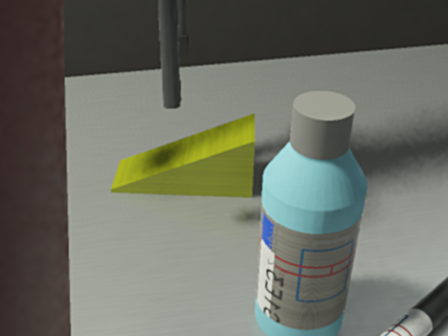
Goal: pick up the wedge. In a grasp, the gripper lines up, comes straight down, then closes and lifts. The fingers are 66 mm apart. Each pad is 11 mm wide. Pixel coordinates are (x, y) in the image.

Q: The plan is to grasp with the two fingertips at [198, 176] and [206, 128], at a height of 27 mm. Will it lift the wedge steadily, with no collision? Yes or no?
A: Yes
